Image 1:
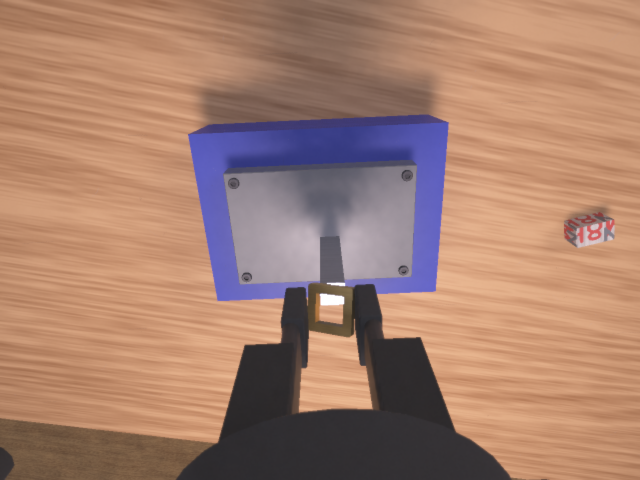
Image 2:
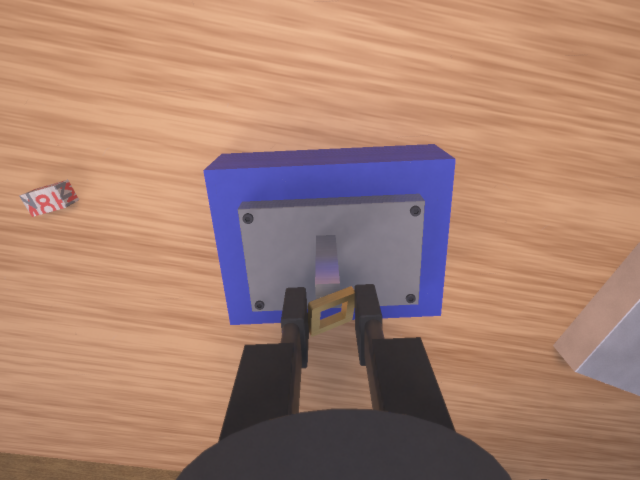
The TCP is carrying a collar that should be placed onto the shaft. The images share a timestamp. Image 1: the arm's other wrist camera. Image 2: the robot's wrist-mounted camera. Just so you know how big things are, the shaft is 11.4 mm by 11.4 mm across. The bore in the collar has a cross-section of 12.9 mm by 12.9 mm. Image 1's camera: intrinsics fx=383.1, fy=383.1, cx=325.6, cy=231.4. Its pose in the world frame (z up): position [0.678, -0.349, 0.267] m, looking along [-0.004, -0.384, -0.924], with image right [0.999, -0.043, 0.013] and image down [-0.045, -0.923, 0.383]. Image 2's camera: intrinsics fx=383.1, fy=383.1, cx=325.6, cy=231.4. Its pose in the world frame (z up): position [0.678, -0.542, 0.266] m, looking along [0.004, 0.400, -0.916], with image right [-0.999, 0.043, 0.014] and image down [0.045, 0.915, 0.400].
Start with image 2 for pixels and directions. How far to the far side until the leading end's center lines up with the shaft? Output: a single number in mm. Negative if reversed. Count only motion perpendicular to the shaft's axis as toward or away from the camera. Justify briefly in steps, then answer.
Image 2: leading end at (329,308), shaft at (327,294)
Image 1: leading end at (332,308), shaft at (332,294)
Let g be the gap along the axis, d the offset away from image 2's camera, and s the offset to the right in image 2
s ≈ 0.3 mm
In image 2 it looks 6.0 mm out along the axis: 0.54 g + 0.84 d = 6.0
In image 1 it looks 6.0 mm out along the axis: 0.53 g - 0.85 d - 0.02 s = 6.0
Solving: g = 11.2 mm, d = -0.1 mm
Final answer: 0.1

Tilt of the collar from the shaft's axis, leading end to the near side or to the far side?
near side

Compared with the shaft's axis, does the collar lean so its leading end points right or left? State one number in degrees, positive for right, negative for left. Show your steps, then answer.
Leading end at (329,308)
10 mm back along its center line: (339,326)
If it were straight, that would be at (329,322)
The difference has a component of 10.2 px right
At about 2.4 px/mm, that's 10.2 / 2.4 = 4.2 mm
Its tail end leans asin(4.2 / 10) = 25° that way, so its leading end points left
Final answer: -25
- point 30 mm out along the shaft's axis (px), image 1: (335,334)
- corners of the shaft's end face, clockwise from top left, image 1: (320,283), (344,282), (345,303), (321,305)
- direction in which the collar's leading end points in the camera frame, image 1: [0.43, -0.03, 0.90]
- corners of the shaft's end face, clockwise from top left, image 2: (315,284), (339,283), (340,304), (316,305)
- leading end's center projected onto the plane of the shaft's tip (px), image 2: (328,294)
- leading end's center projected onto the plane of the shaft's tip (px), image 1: (332,294)

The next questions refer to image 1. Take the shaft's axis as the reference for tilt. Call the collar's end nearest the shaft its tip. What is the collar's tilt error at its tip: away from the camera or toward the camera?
The tip is off by 22° away from the camera.
